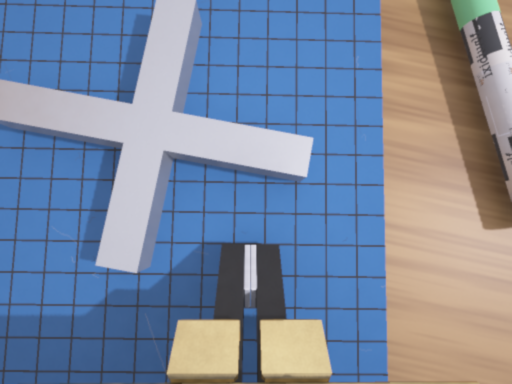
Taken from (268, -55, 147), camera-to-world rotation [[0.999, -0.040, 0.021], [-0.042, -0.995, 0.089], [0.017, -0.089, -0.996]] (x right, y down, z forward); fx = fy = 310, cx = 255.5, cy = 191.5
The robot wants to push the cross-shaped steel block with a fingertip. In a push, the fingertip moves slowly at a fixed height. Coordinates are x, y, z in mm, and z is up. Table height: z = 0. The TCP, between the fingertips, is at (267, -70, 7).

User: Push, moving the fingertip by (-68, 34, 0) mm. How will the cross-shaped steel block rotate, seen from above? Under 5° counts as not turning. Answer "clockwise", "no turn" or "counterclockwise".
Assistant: clockwise

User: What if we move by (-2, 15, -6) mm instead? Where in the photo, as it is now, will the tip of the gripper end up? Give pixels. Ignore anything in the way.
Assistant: (245, 219)

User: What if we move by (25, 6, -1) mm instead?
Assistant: (304, 237)

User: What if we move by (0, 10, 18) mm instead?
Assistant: (249, 233)
